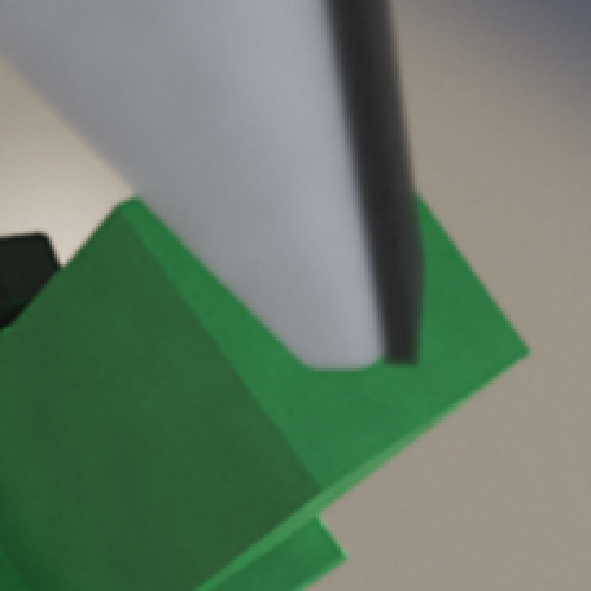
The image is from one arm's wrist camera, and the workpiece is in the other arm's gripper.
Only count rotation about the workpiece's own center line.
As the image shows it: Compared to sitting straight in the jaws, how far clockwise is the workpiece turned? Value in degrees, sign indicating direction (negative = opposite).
-16.0
